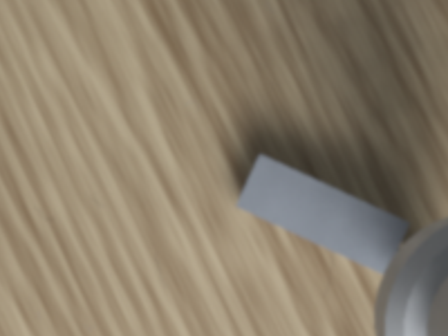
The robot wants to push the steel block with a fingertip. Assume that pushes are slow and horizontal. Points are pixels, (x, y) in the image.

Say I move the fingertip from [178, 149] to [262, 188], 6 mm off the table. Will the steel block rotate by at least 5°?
No.
